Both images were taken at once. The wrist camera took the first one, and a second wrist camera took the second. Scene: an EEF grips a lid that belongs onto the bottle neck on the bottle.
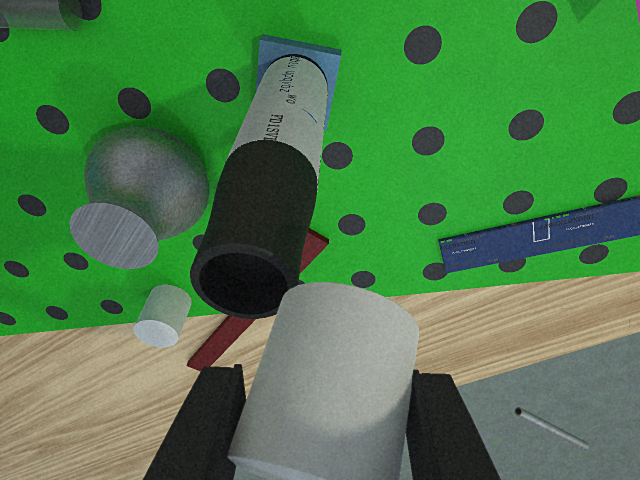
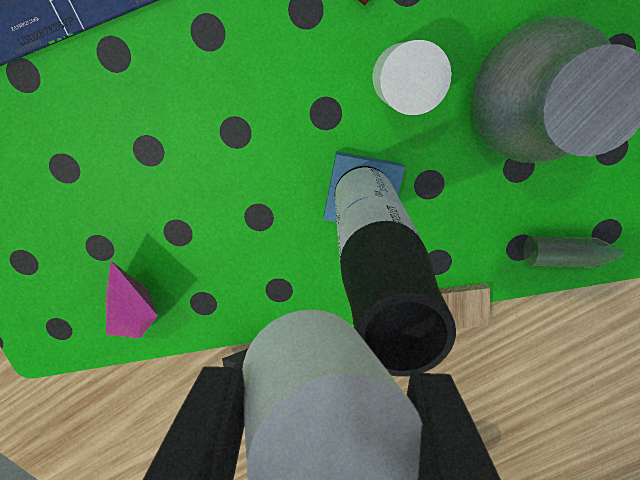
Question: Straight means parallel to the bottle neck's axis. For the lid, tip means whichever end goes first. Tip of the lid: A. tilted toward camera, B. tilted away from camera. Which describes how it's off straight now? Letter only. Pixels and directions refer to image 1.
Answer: A
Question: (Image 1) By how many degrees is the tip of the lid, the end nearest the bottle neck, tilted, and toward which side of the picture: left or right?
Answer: 10° to the right
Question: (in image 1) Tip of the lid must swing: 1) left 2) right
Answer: 1
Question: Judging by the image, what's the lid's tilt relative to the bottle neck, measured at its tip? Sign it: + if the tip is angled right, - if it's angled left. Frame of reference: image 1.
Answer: 10°
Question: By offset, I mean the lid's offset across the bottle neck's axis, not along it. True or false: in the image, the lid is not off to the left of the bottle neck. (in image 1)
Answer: True
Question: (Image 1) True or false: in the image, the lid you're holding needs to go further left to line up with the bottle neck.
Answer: True
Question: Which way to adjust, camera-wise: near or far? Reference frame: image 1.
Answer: Far.
